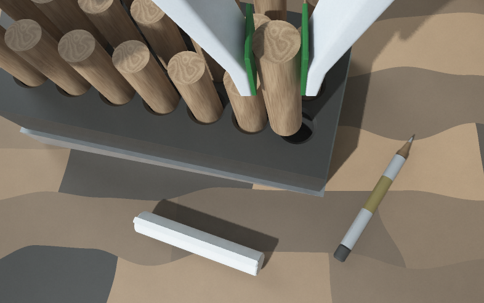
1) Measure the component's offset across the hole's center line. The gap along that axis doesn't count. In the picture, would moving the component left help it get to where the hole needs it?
No

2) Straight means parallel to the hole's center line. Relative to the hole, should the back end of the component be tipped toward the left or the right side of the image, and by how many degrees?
Toward the right side, 3 degrees

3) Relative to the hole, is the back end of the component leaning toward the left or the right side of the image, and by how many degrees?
Toward the left side, 3 degrees

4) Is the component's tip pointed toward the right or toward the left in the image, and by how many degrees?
Toward the right, 3°

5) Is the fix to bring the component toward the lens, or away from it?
Away from the lens, 1.7 mm.
